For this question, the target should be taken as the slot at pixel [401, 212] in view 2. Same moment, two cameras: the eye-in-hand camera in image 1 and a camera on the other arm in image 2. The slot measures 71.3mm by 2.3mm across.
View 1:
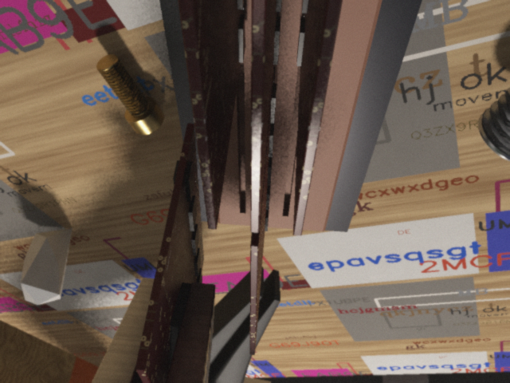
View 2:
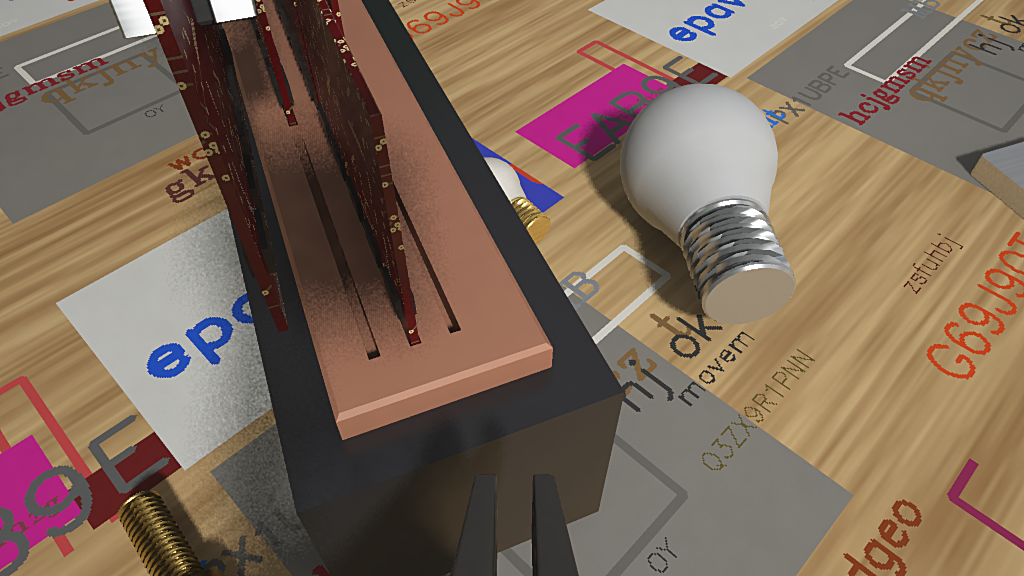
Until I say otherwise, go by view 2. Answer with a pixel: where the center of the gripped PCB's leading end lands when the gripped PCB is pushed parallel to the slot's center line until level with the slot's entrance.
(279, 256)
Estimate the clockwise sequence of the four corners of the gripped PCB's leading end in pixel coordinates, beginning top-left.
(232, 93), (240, 91), (287, 323), (277, 326)
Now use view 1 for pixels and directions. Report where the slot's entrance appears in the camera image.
(292, 155)
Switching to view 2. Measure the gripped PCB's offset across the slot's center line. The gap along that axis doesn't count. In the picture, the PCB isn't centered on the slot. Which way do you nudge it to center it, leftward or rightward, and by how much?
Rightward, 27 mm
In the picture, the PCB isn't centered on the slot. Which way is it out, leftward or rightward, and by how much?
Leftward, 27 mm
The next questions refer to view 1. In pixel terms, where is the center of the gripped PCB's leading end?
(197, 203)
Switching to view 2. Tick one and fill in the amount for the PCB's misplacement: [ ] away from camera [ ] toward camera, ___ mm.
Toward camera, 5 mm
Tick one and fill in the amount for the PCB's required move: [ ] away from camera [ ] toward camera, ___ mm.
Away from camera, 5 mm
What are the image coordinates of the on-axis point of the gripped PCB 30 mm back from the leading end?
(204, 48)
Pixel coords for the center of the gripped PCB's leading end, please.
(255, 191)
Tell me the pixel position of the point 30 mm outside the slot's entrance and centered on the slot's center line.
(383, 96)
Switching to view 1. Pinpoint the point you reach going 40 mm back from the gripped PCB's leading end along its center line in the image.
(174, 335)
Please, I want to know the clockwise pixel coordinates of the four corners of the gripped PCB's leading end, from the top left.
(187, 126), (194, 127), (203, 256), (199, 255)
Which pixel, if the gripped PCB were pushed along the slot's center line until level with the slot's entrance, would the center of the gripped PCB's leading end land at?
(205, 156)
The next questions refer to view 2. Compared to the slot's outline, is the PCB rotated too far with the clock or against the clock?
with
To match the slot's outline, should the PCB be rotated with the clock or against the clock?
against
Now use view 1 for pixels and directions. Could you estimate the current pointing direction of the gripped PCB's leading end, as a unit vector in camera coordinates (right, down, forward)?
[0.08, -0.82, 0.57]
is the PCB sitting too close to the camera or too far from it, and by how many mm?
too far from the camera, 5 mm
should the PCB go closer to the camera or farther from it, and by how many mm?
closer to the camera, 5 mm
